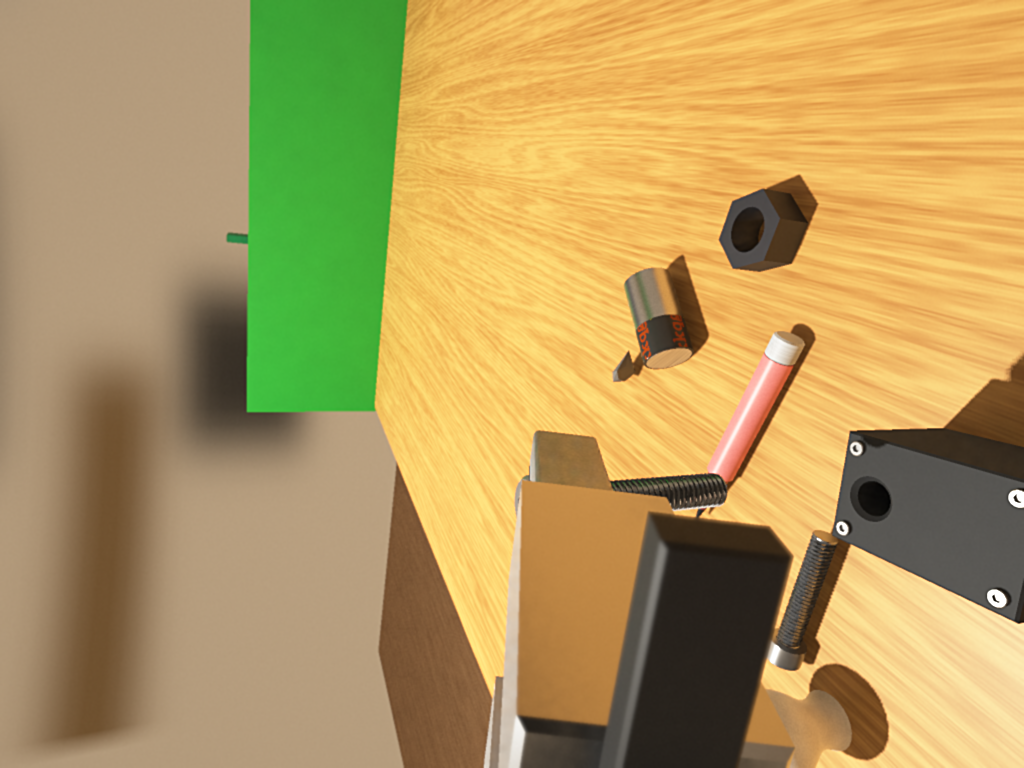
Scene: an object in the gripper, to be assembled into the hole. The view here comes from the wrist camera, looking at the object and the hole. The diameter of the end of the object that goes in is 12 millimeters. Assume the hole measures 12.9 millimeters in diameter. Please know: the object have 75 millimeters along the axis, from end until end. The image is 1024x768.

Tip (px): [716, 489]
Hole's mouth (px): [870, 498]
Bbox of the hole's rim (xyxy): [854, 481, 887, 516]
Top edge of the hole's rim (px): [866, 481]
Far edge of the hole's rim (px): [854, 499]
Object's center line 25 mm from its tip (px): [659, 494]
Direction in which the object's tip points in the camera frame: [0.91, 0.01, 0.40]
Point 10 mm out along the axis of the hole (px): [851, 500]
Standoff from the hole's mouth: 0.0563 m
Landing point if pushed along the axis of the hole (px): [829, 480]

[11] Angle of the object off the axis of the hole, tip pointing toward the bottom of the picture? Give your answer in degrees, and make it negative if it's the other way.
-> -1

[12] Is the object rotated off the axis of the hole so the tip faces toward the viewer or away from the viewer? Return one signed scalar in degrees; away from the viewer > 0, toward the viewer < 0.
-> 1

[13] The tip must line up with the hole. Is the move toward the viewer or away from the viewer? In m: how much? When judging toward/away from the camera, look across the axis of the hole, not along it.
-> Toward, 0.0157 m
